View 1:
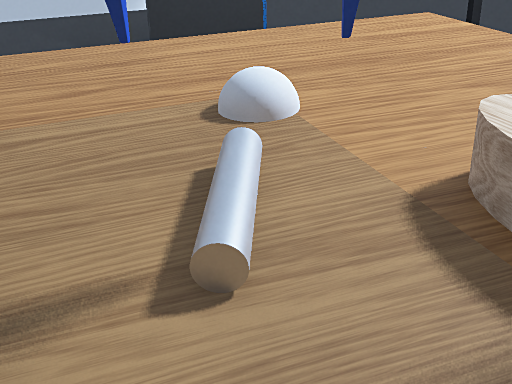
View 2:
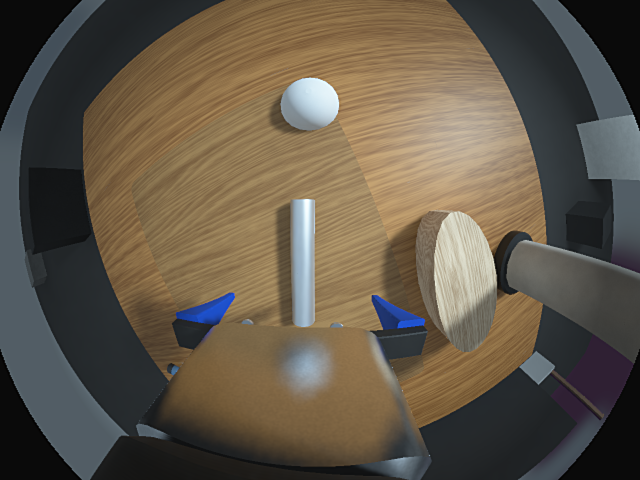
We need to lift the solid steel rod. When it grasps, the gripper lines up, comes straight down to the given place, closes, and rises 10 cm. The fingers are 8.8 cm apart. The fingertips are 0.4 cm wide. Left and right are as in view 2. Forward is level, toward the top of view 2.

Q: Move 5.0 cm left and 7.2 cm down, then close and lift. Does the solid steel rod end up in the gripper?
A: No.

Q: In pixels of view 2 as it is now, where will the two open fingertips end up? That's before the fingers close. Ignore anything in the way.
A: (216, 263) and (301, 266)

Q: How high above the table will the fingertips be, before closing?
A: 1.1 cm

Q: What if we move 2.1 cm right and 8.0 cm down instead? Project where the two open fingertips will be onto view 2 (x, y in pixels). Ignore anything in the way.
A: (284, 263) and (372, 263)

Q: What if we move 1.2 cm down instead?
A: (240, 288) and (367, 290)

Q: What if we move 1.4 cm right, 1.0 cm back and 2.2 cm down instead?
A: (263, 296) and (380, 296)

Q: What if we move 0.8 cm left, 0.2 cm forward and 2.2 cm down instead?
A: (234, 280) and (353, 282)
